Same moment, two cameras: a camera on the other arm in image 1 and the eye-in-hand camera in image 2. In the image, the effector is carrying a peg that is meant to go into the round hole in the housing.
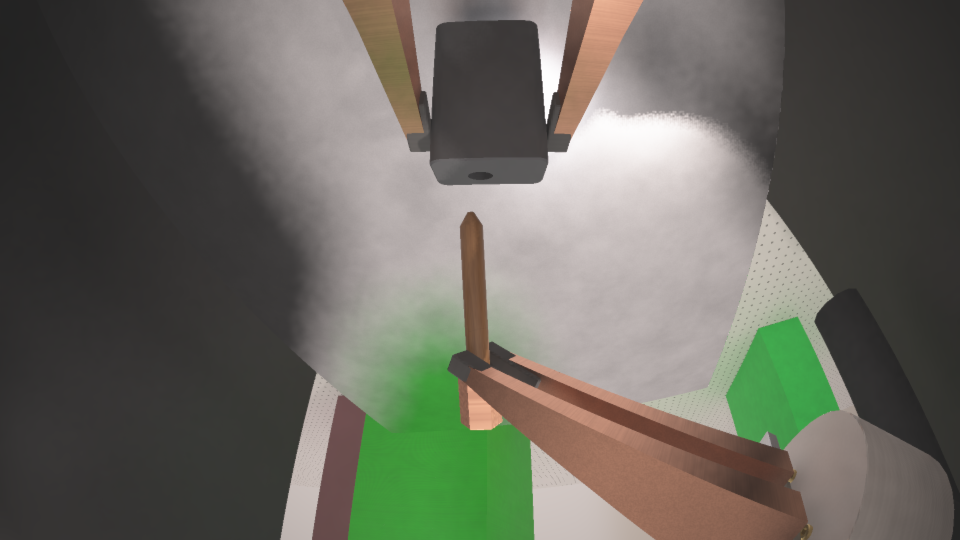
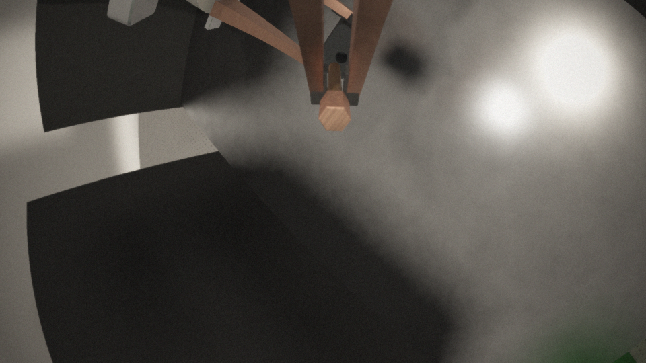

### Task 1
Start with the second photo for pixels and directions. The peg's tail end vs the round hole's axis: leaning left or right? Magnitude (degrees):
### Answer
6° right
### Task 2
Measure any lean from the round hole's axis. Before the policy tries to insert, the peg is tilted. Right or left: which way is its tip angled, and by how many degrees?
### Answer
Left, 6 degrees
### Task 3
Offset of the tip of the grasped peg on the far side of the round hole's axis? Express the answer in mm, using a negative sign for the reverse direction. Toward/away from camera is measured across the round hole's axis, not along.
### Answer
2.7
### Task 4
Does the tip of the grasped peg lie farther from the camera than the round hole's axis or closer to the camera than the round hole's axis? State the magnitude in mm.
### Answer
2.7 mm farther
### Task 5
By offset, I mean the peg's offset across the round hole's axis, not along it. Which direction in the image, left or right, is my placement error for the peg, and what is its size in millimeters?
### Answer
Left, 3.3 mm
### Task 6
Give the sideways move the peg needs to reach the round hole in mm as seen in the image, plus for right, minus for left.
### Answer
+3.3 mm
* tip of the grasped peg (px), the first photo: [470, 212]
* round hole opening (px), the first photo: [480, 176]
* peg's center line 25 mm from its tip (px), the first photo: [474, 281]
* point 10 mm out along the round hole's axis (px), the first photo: [480, 201]
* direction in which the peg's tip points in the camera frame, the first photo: [-0.05, -1.00, 0.02]
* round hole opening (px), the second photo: [341, 57]
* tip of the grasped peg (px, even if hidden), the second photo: [334, 65]
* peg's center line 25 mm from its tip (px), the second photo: [334, 77]
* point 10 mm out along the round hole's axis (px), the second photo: [340, 61]
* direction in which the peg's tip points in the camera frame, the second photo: [0.03, -0.69, 0.72]
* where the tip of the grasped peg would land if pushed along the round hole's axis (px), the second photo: [336, 59]
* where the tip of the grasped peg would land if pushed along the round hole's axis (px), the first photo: [470, 174]
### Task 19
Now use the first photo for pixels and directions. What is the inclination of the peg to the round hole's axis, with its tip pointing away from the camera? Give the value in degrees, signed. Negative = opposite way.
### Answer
-5
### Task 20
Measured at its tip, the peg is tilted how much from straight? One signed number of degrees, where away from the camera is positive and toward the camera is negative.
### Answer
-5°
